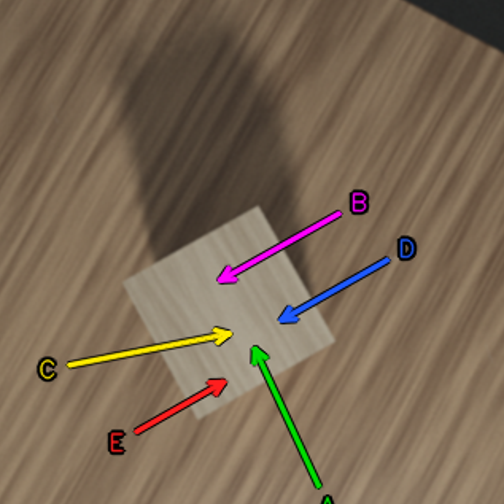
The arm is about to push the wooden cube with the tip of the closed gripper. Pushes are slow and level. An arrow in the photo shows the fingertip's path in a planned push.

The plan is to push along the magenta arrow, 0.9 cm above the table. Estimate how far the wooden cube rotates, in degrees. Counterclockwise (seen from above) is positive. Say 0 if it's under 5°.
37
